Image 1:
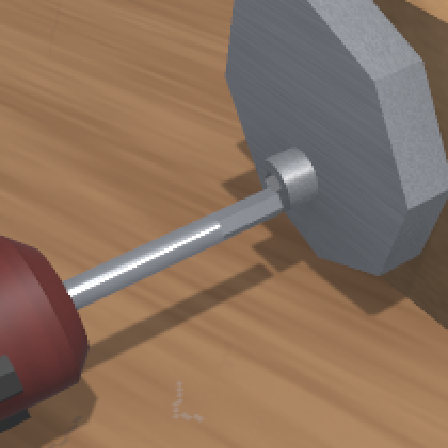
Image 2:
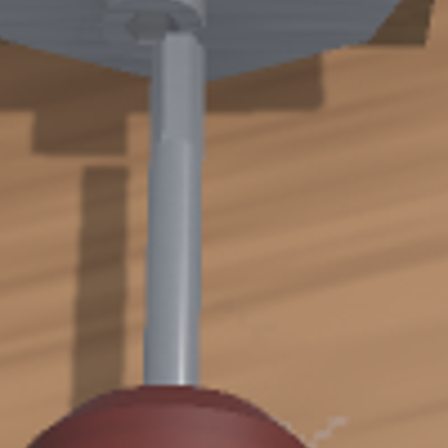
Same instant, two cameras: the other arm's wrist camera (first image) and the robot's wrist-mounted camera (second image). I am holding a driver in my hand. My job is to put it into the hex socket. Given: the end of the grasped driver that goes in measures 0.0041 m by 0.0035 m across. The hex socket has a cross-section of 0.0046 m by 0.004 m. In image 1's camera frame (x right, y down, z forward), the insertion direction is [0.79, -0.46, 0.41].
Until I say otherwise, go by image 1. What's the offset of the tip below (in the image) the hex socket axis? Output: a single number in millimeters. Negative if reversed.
+1.9

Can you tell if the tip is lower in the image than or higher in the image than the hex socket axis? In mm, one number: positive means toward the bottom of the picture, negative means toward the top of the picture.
+1.9
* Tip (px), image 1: (276, 200)
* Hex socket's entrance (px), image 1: (273, 186)
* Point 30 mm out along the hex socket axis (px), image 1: (82, 275)
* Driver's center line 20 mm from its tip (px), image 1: (151, 258)
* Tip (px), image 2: (178, 45)
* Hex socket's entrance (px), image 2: (152, 27)
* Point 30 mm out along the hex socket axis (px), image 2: (146, 374)
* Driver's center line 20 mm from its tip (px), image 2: (173, 270)
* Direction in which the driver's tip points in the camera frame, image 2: [0.01, -0.94, 0.34]
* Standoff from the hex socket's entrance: 1.0 mm
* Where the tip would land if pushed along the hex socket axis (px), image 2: (178, 34)
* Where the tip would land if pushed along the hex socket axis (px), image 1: (282, 197)
